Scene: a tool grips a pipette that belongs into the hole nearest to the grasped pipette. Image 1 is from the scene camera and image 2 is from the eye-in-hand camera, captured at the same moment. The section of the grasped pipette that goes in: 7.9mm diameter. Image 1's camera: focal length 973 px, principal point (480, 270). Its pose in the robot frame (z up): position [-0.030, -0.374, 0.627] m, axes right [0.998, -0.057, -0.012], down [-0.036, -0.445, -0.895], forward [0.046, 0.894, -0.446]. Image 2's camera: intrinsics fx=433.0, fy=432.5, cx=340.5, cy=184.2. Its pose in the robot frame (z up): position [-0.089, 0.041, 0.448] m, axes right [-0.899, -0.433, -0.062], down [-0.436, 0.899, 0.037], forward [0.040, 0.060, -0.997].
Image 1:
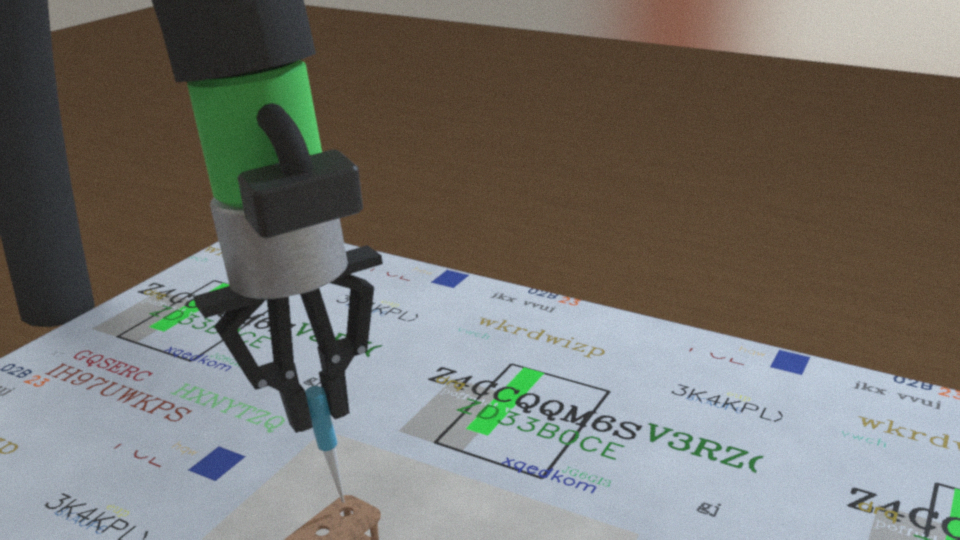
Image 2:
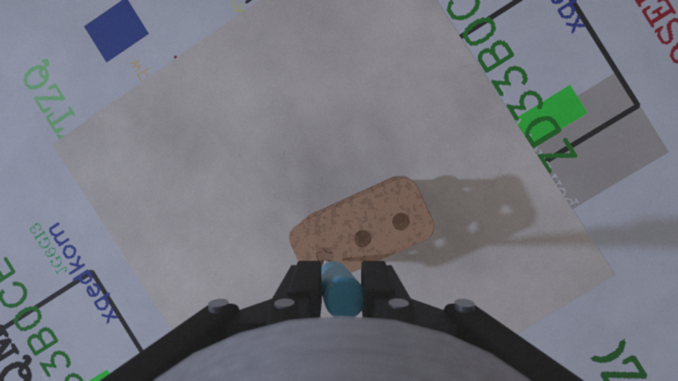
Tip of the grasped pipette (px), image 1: (343, 501)
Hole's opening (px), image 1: (346, 511)
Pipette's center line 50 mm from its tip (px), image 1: (327, 443)
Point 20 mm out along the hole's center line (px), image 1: (343, 485)
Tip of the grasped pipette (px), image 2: (325, 261)
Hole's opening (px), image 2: (325, 255)
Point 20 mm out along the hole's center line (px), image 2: (320, 264)
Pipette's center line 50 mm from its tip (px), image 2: (333, 277)
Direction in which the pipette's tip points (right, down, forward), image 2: [-0.09, 0.07, 0.99]
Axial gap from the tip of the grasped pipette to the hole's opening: 6.4 mm
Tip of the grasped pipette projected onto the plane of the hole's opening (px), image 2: (326, 259)
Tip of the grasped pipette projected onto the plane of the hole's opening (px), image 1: (344, 510)
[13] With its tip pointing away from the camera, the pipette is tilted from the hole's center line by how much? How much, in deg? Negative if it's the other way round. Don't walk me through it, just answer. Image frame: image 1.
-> 9
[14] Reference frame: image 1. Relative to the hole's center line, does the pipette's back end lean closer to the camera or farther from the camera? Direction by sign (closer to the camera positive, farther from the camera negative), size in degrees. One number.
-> 9
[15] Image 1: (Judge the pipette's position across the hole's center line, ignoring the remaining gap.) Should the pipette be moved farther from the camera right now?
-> No
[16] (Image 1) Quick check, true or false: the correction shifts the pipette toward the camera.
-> True
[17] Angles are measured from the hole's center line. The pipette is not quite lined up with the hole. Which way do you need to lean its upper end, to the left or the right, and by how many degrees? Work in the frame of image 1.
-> To the right, 7°
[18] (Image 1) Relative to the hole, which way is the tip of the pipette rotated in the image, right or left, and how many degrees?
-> Right, 7 degrees
